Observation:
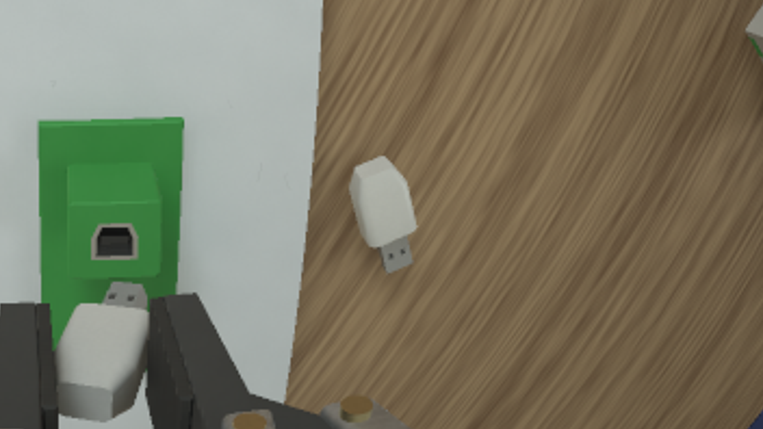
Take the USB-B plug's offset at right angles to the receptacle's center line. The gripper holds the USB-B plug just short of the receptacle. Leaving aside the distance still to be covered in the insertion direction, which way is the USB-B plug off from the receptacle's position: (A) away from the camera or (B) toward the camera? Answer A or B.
B
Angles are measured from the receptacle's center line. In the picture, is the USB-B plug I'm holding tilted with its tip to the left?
No
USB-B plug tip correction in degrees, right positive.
-15
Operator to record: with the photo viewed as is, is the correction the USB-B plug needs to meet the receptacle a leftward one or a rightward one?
Leftward
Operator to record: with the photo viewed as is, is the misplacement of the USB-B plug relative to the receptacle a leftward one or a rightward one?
Rightward
